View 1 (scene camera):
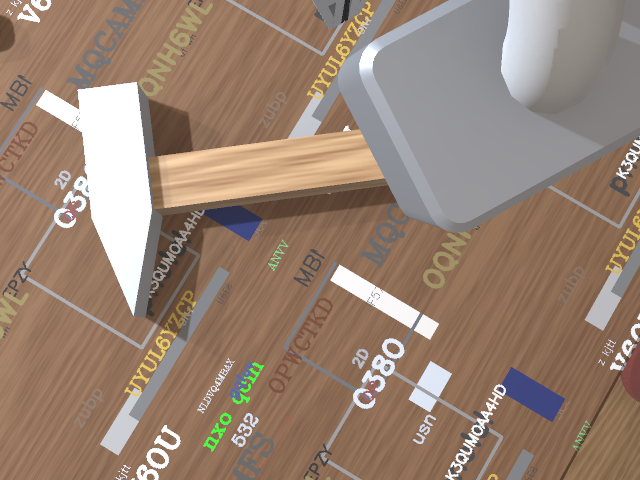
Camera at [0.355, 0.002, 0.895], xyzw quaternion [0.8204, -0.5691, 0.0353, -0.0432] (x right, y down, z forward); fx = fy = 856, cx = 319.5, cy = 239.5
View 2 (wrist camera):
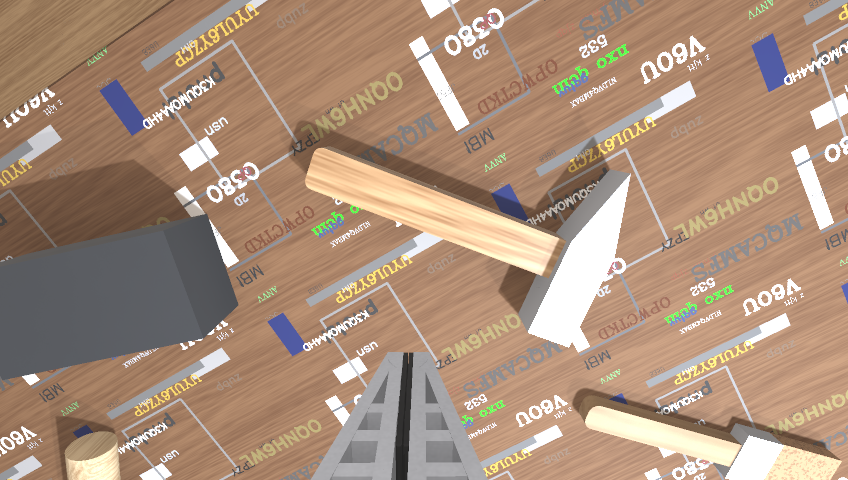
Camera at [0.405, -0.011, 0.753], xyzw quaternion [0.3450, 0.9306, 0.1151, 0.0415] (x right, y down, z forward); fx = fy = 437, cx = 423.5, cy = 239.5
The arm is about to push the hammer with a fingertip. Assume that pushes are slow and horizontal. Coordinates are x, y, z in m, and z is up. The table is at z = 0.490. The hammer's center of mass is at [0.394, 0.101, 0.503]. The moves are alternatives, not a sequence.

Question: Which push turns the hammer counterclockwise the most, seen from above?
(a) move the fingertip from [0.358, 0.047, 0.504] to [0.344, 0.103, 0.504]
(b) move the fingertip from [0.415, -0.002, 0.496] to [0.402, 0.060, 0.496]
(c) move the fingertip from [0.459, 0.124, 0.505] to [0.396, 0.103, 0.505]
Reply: (b)

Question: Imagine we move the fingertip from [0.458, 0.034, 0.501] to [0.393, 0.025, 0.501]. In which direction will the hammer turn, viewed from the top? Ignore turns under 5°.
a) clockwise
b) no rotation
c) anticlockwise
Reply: a

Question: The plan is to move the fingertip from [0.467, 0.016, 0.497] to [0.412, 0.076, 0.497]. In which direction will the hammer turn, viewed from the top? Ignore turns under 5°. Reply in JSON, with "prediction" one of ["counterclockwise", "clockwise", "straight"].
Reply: {"prediction": "clockwise"}

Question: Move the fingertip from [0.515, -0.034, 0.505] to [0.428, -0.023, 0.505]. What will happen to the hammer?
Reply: It slides, and turns clockwise by about 15° (seen from above).
